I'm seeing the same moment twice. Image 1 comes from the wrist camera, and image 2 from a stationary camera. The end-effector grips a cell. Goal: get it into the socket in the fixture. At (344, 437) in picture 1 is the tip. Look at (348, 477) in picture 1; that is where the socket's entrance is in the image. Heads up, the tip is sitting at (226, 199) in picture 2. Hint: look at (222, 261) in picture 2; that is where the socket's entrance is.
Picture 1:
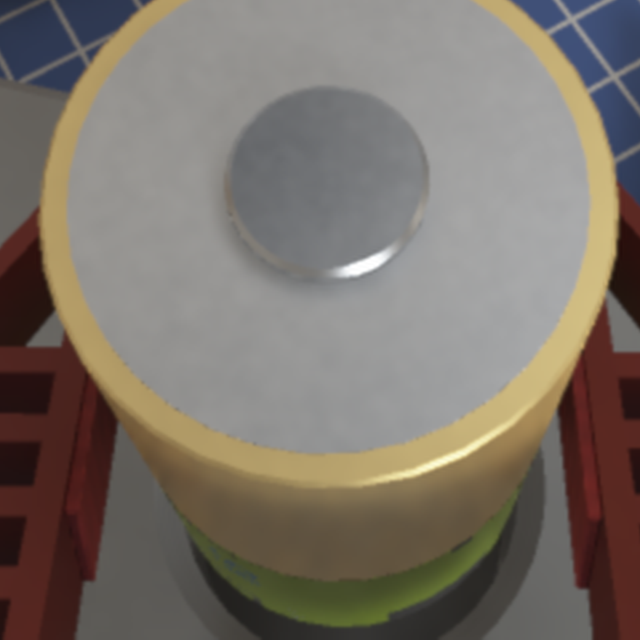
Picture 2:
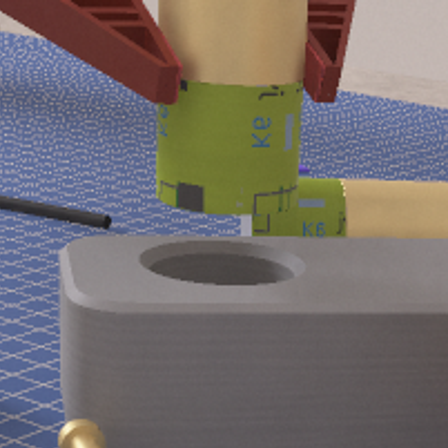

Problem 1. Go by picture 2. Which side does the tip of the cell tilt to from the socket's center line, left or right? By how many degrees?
0.0°
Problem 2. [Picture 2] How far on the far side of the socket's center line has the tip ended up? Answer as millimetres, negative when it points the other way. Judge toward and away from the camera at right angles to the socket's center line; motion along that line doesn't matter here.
0
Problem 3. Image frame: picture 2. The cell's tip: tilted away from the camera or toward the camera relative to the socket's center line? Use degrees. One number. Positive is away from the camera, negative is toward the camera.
0.0
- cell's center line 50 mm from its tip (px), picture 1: (327, 187)
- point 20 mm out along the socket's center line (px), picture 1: (344, 418)
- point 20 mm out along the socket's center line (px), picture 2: (226, 154)
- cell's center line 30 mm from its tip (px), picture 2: (232, 29)
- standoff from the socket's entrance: 12 mm
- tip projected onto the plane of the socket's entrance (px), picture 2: (224, 262)
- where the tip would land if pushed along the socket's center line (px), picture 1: (347, 470)
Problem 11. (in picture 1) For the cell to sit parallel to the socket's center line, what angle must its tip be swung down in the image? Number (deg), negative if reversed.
0.0
